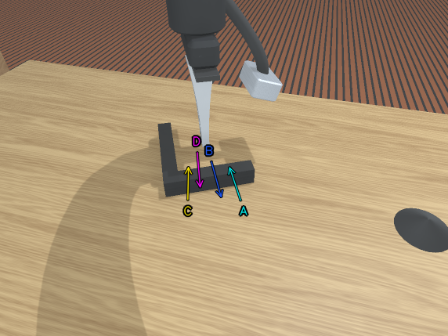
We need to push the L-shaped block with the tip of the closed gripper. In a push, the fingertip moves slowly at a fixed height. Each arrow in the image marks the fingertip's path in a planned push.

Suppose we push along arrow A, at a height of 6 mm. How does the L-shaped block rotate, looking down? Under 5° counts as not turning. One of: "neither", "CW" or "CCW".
CCW
